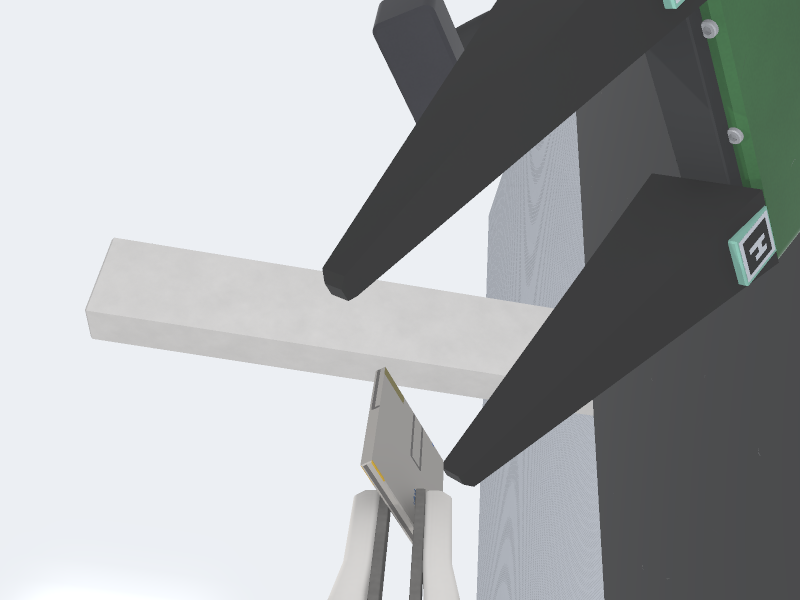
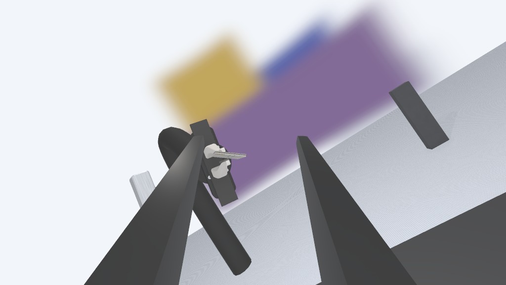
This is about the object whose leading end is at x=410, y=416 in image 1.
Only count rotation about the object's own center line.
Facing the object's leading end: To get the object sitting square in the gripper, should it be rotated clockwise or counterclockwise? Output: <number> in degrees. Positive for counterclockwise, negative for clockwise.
27
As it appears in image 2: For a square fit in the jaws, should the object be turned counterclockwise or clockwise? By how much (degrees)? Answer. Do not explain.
counterclockwise, 27°
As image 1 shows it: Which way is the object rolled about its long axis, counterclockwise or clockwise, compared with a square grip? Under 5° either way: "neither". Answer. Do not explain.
counterclockwise
